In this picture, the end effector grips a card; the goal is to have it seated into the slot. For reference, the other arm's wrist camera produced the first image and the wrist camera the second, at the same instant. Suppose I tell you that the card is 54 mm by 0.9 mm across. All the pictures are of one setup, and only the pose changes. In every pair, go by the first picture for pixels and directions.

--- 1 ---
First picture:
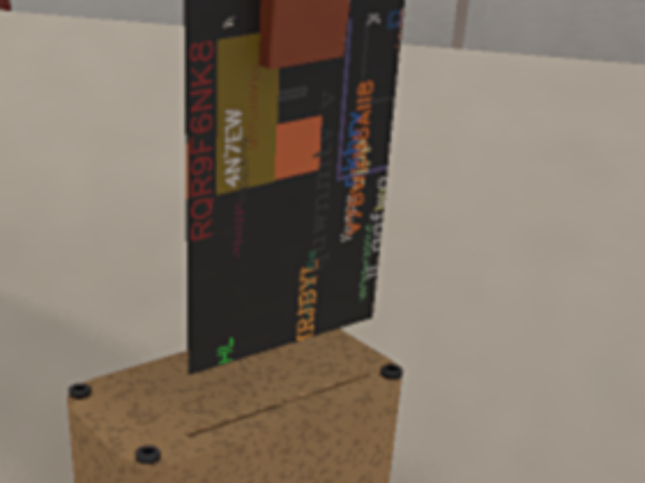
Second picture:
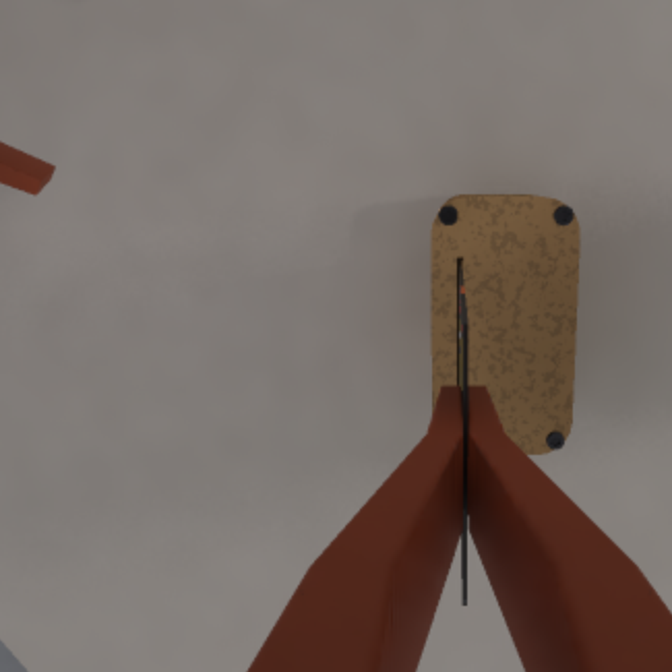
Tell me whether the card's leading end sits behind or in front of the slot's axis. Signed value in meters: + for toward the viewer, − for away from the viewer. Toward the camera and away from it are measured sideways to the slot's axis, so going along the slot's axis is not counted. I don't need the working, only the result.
0.000
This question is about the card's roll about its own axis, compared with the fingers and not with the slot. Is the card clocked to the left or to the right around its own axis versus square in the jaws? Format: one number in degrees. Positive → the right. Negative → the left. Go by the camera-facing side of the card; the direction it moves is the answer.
0
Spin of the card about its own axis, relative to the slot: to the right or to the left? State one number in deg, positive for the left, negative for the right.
0
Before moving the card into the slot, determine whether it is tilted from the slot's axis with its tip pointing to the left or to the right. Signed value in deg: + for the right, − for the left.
0
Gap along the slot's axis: 0.016 m

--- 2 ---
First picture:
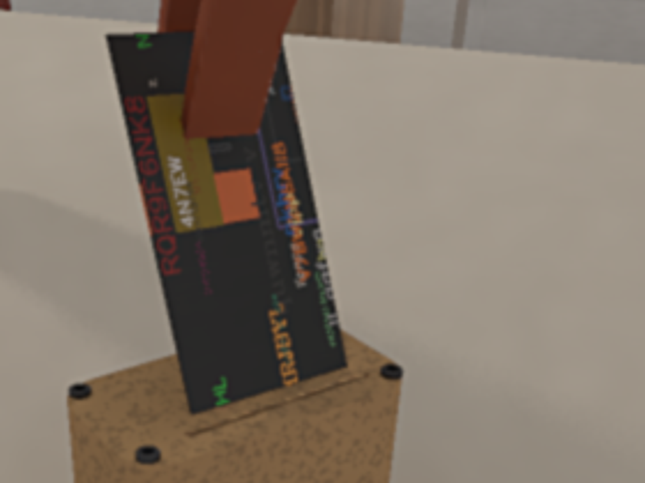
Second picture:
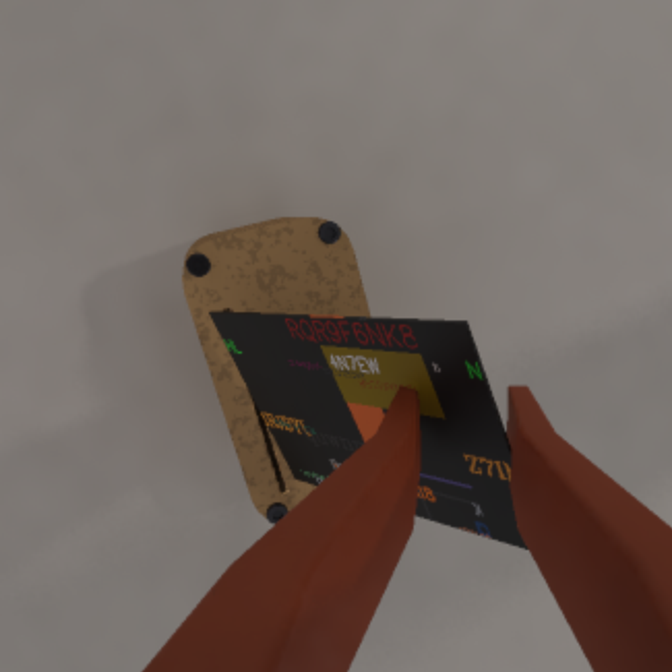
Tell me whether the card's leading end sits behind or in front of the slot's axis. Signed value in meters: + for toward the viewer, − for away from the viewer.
0.002
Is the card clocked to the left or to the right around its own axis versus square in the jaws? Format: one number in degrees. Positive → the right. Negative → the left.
27
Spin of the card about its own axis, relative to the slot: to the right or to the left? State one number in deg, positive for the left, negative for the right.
-11
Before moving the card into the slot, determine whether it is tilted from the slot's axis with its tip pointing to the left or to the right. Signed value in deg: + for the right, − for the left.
14
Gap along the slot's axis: 0.005 m

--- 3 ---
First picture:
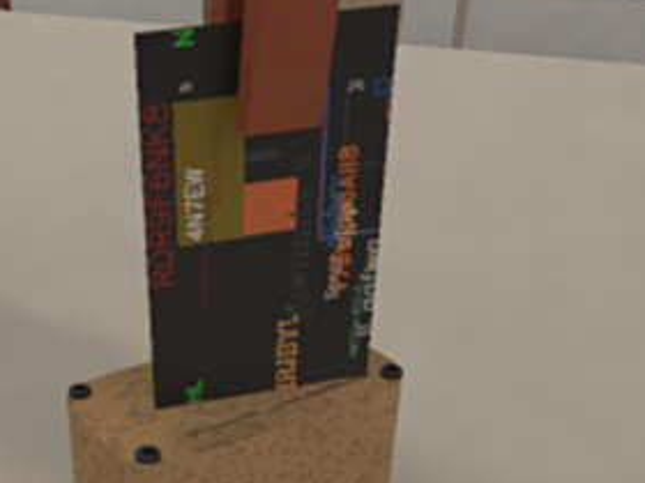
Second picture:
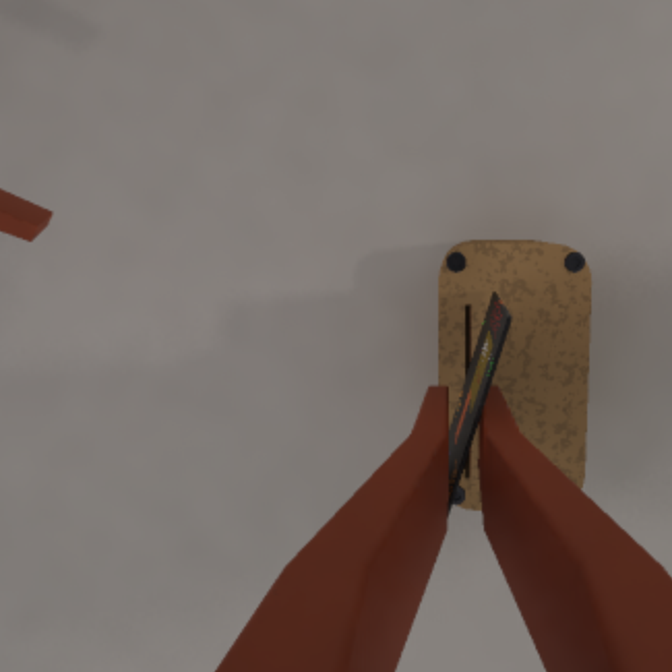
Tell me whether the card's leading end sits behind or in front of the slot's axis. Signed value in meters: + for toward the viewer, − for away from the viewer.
0.004
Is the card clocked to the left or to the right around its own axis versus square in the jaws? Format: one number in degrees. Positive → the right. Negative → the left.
-17
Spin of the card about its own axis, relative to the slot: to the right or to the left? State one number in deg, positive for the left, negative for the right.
17
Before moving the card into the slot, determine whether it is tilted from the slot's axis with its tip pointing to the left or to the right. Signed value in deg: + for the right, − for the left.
1
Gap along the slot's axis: 0.005 m

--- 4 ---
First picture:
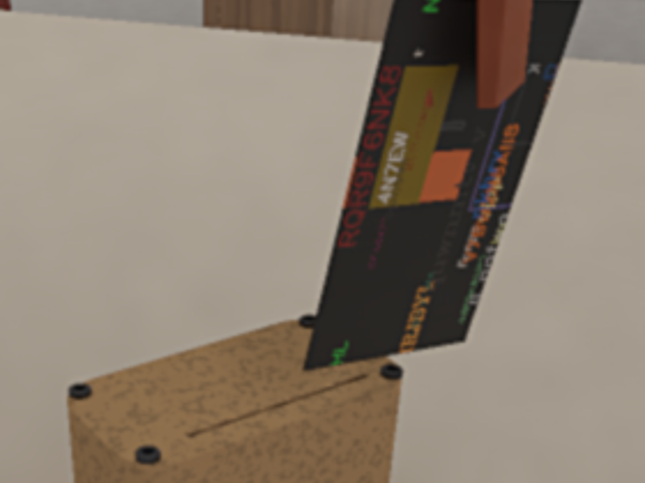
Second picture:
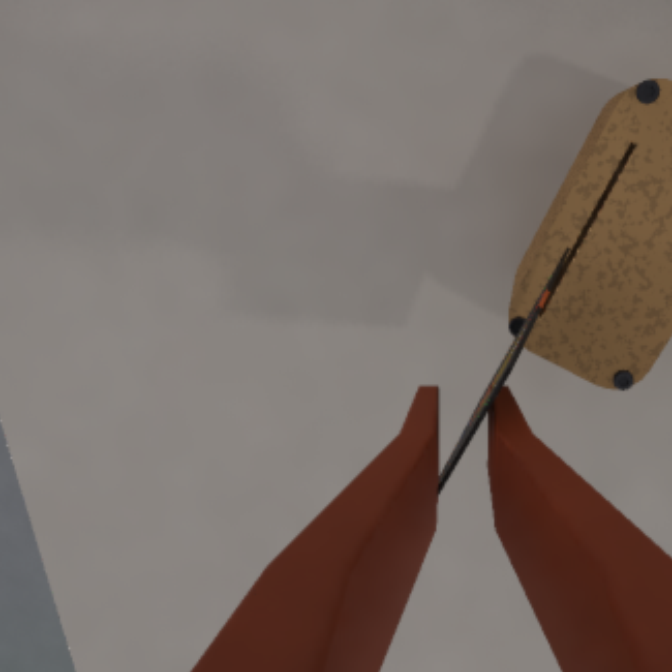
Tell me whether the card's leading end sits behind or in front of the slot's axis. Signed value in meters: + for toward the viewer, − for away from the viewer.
-0.018
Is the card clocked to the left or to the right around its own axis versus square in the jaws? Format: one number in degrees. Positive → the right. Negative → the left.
-26
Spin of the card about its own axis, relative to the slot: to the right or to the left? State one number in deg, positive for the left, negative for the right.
1
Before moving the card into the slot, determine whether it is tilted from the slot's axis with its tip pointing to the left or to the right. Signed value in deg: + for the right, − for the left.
-9
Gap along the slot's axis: 0.006 m

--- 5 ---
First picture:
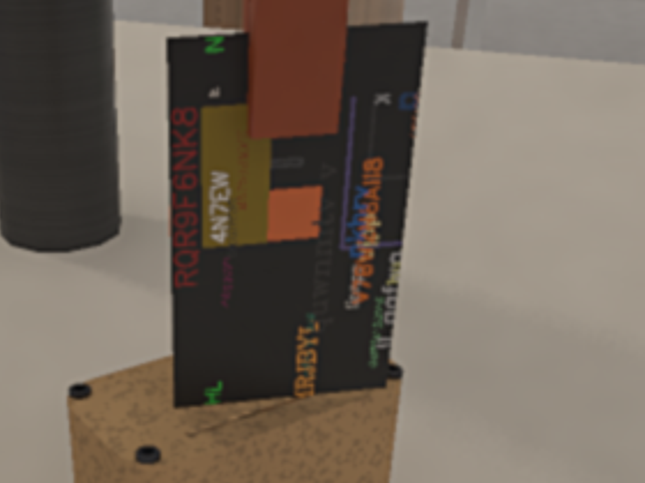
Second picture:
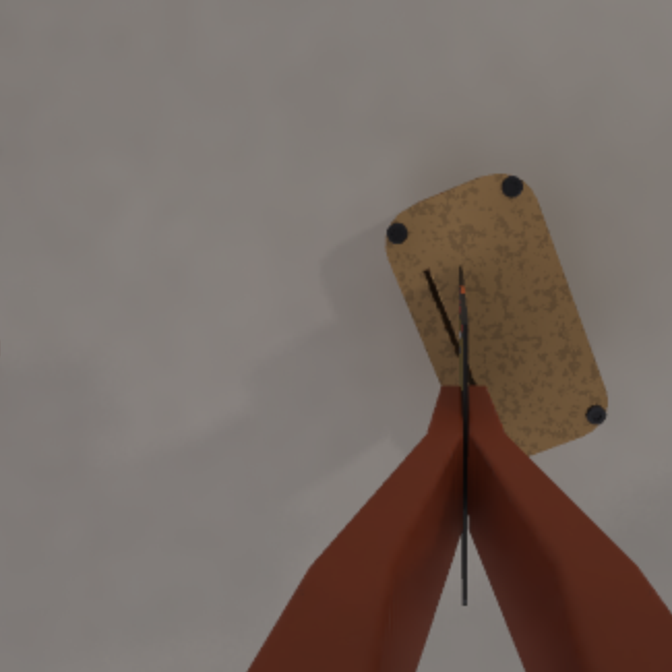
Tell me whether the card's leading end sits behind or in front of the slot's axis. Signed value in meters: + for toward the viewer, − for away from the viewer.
0.000
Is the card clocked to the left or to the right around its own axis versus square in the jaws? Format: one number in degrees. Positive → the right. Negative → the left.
0
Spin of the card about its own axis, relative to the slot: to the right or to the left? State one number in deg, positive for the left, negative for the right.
22
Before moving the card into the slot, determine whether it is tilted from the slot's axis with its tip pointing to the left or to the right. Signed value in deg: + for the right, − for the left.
0
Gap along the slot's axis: 0.002 m

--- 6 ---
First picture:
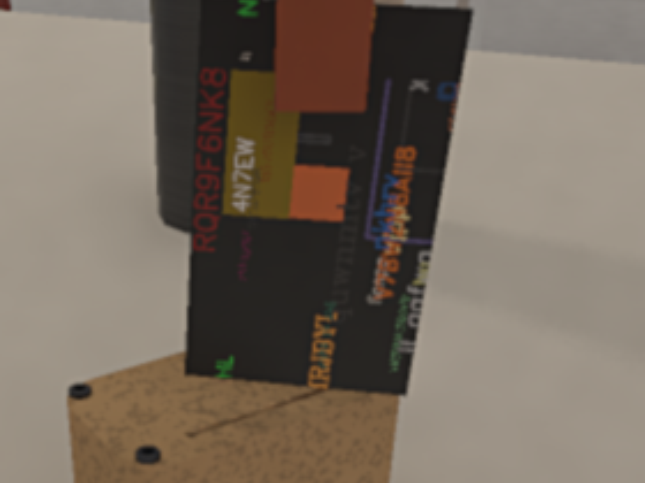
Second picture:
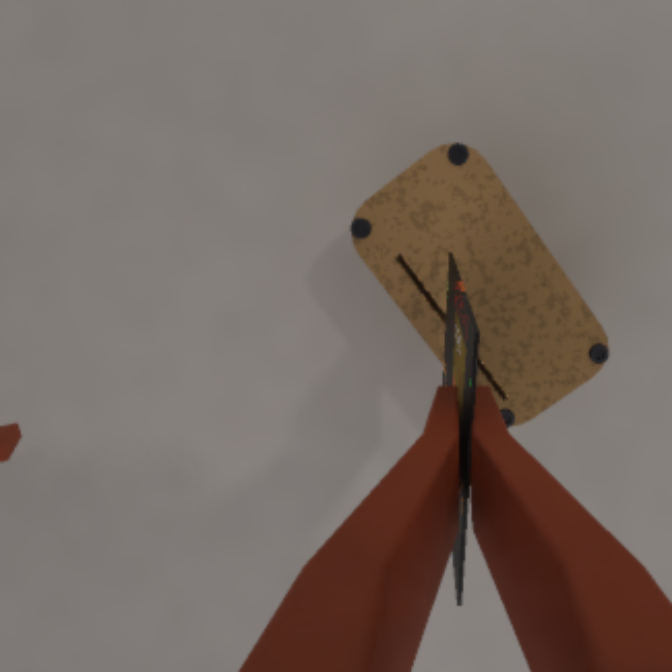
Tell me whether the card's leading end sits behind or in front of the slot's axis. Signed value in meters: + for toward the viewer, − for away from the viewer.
0.002
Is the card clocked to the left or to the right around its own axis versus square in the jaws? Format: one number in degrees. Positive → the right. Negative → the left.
-3
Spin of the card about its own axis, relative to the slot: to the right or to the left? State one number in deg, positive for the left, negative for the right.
39
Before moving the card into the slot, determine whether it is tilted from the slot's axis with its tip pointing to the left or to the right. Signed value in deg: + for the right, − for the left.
-3
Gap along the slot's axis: 0.006 m
